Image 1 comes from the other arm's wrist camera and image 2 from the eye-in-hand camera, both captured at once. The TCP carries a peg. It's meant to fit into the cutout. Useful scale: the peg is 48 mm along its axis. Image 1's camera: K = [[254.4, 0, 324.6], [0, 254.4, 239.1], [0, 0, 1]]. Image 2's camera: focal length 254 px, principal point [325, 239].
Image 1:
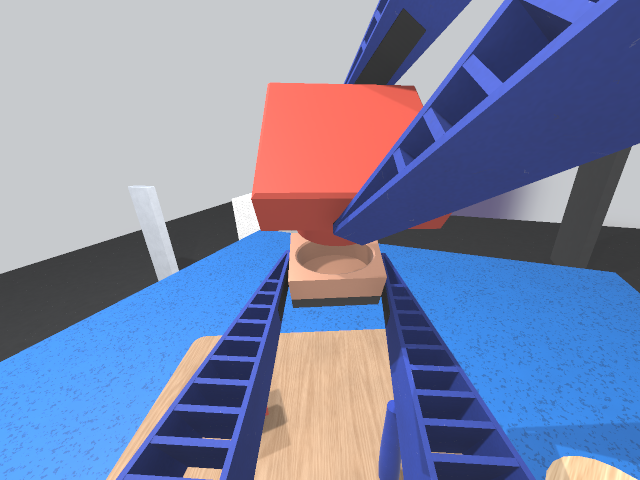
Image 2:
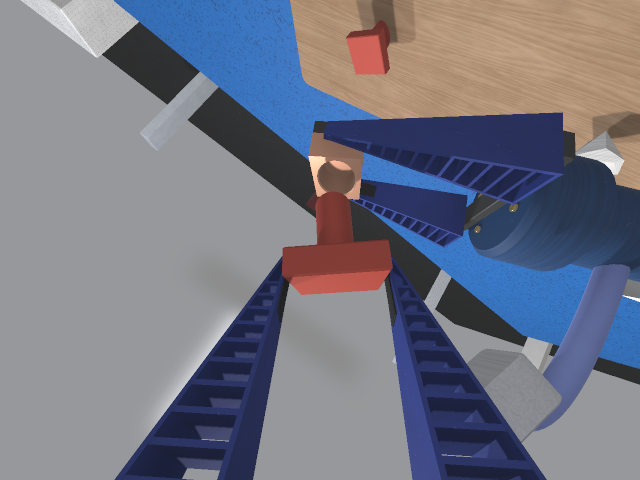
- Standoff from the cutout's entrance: 19.4 mm
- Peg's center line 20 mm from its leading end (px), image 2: [335, 237]
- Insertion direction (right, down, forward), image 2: [0.13, -0.93, 0.33]
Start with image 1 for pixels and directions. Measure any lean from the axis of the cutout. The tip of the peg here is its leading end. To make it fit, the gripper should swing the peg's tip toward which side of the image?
Right
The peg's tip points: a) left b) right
a
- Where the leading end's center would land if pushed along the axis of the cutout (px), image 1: [335, 253]
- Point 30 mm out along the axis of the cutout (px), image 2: [330, 223]
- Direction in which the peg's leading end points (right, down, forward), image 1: [-0.04, 0.53, 0.85]
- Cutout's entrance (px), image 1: [335, 253]
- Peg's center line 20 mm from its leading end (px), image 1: [340, 195]
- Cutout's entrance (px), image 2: [336, 180]
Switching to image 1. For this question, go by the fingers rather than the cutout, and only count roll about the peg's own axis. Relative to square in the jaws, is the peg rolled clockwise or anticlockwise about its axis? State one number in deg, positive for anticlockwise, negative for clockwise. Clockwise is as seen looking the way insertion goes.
2
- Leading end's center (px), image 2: [332, 207]
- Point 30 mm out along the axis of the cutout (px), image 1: [337, 207]
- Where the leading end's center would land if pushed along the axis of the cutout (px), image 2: [336, 180]
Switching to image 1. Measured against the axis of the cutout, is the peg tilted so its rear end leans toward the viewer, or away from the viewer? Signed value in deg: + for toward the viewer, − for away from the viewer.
11
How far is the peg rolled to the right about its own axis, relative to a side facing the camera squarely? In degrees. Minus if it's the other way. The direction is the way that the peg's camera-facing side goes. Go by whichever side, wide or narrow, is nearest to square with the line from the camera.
10
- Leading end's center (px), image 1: [336, 225]
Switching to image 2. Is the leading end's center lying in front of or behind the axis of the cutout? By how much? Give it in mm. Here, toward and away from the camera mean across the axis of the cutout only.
0.1 mm behind
